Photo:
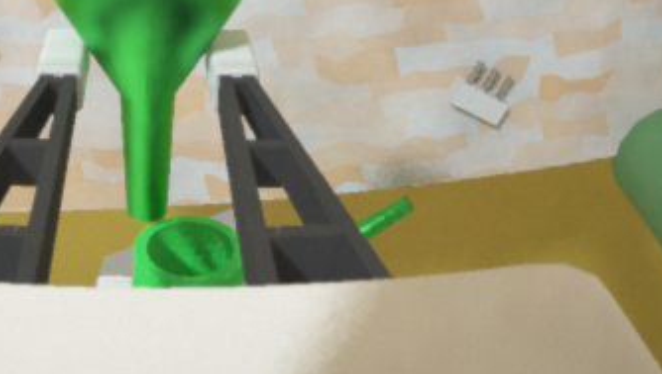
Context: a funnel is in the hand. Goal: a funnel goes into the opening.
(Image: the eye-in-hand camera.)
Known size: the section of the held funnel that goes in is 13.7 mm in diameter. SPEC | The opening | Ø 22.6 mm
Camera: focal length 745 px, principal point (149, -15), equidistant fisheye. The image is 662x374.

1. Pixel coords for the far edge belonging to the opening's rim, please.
(189, 221)
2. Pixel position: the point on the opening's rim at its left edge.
(146, 247)
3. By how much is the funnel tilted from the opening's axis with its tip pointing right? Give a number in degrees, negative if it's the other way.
0
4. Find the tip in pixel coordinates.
(146, 210)
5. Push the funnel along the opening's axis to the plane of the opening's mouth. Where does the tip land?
(146, 217)
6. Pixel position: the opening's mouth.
(189, 248)
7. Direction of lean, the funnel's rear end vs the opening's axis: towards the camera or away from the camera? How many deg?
0 degrees
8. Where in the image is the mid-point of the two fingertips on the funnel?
(147, 48)
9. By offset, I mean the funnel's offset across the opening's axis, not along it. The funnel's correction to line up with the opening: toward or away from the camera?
Toward
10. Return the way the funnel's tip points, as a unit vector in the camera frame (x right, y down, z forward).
[-0.01, 0.94, 0.33]
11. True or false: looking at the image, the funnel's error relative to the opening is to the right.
False
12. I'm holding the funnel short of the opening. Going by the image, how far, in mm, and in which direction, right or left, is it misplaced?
12 mm, left
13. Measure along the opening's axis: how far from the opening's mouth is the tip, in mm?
3 mm
